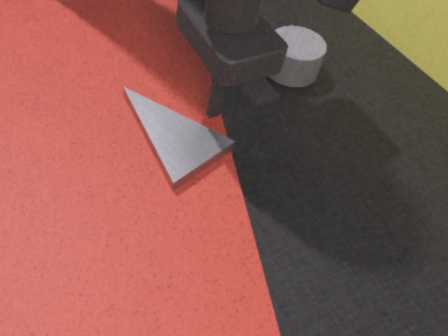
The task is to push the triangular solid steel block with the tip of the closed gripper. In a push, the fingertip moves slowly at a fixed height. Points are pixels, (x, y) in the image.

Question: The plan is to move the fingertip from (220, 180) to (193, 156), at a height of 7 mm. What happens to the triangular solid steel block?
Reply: It slides along with almost no turn.
